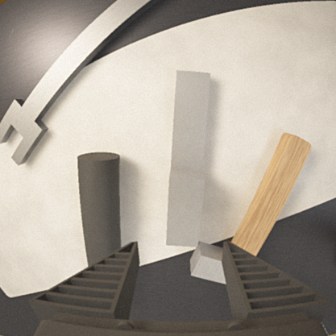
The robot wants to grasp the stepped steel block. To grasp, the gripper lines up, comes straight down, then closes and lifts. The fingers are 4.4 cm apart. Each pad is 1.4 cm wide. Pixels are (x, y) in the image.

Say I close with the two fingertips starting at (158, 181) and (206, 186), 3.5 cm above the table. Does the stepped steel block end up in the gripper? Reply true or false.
true
